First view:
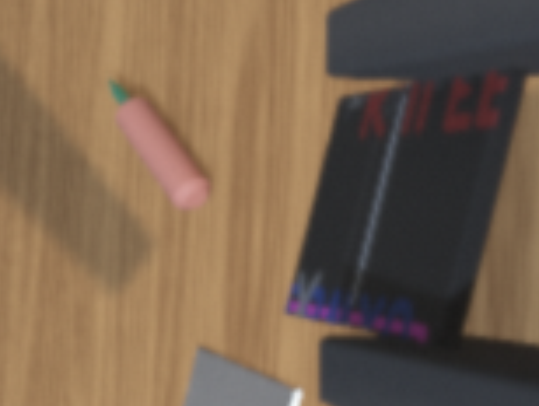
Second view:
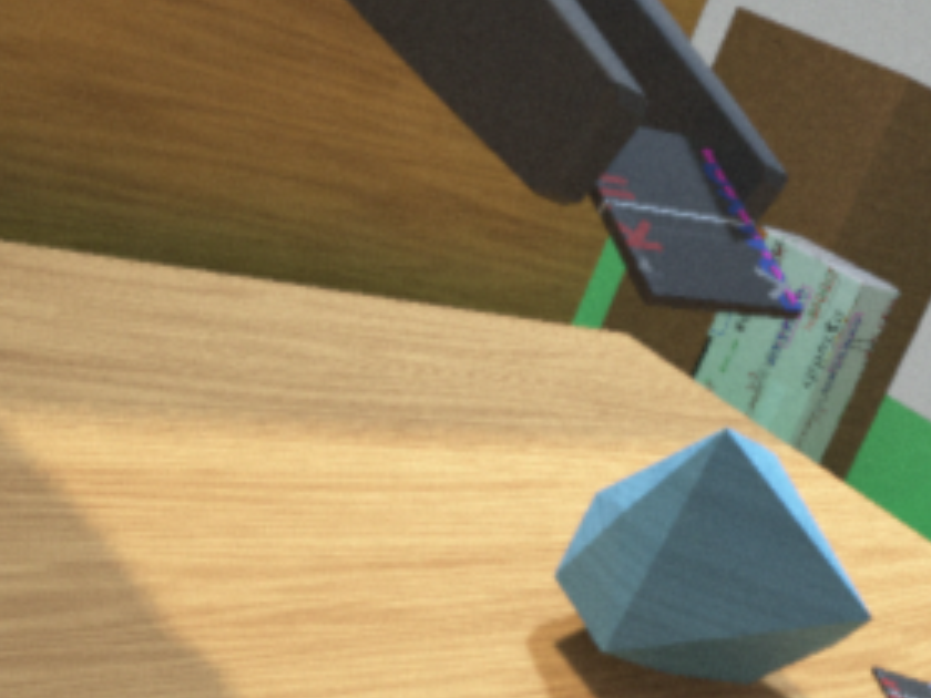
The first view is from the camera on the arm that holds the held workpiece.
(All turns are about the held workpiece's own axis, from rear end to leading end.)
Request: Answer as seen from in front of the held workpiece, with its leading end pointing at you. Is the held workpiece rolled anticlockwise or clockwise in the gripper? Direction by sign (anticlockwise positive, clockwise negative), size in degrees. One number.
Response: 13

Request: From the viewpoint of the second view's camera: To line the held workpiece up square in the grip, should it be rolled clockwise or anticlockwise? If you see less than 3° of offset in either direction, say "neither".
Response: Clockwise

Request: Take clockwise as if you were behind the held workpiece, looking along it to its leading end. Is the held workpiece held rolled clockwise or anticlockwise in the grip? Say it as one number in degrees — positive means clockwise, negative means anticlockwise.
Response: 13

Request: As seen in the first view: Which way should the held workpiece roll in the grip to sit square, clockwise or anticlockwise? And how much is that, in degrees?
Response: Anticlockwise, 13°
